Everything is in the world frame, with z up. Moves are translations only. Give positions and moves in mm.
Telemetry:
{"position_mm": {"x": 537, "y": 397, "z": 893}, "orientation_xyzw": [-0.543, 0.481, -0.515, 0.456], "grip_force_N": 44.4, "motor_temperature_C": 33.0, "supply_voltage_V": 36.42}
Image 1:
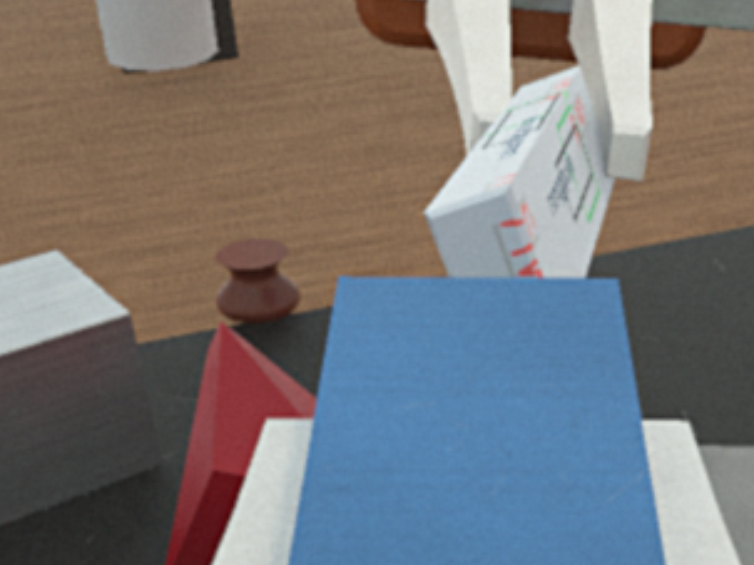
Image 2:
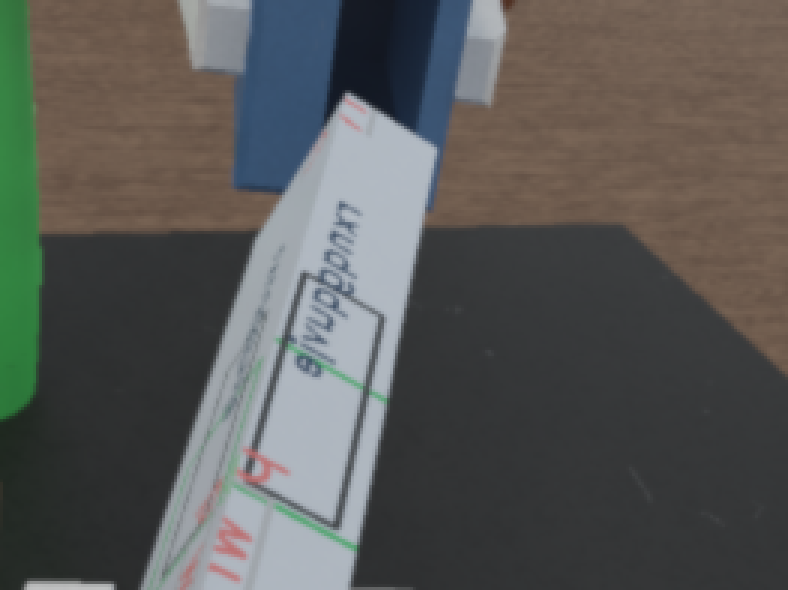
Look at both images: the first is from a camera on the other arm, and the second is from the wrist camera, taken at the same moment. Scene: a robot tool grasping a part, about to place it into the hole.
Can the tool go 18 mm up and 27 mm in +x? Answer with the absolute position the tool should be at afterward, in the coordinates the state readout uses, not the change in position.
{"x": 564, "y": 397, "z": 911}
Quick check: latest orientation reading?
[-0.543, 0.481, -0.515, 0.456]
